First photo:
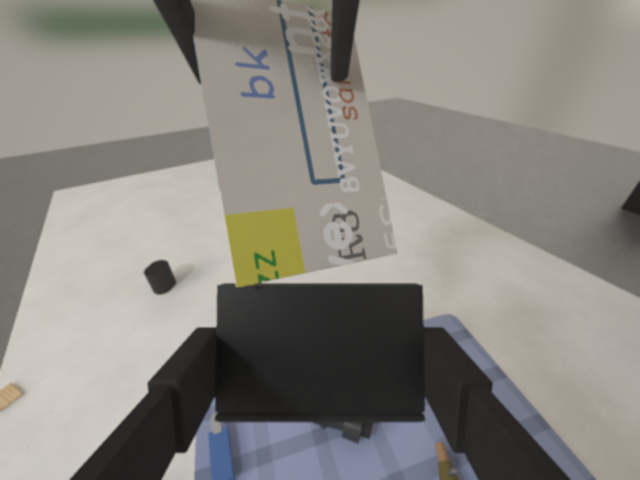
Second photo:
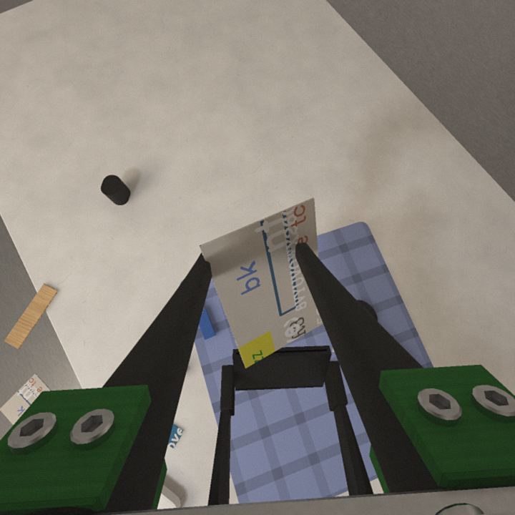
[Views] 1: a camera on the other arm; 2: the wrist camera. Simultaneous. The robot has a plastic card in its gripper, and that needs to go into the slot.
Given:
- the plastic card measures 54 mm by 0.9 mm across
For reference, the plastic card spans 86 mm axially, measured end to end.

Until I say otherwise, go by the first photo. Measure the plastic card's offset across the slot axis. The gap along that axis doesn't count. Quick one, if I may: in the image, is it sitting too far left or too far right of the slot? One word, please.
right

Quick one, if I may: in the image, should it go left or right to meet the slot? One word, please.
left

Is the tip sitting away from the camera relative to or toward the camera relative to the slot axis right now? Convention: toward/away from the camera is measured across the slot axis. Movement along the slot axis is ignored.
Away

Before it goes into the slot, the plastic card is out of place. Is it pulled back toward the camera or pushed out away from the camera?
Pushed out

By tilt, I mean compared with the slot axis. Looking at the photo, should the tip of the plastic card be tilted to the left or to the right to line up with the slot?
To the left.

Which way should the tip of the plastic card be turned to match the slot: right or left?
Left

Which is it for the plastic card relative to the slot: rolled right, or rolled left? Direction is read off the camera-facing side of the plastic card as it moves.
Right

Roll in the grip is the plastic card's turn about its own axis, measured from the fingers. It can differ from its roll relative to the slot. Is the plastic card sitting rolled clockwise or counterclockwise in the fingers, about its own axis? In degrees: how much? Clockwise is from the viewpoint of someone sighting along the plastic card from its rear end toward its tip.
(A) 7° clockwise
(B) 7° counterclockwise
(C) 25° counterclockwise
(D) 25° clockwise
C

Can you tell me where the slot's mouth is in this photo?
(320, 284)

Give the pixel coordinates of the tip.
(327, 268)

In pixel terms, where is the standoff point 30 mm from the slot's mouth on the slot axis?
(320, 184)

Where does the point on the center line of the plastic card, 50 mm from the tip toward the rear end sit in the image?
(297, 109)

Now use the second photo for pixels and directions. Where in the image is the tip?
(285, 344)

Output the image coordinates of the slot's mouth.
(281, 351)

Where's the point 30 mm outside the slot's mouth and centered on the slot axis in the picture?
(284, 317)

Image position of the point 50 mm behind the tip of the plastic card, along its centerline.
(273, 283)

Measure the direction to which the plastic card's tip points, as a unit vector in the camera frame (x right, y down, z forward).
[0.18, 0.78, 0.59]

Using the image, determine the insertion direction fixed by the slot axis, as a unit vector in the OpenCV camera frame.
[-0.01, 0.80, 0.60]

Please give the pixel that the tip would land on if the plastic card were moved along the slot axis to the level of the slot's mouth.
(285, 349)

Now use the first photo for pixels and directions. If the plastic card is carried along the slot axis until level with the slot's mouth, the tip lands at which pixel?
(327, 283)

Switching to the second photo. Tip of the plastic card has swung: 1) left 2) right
2

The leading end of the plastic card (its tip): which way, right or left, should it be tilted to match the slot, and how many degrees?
Left, 10°
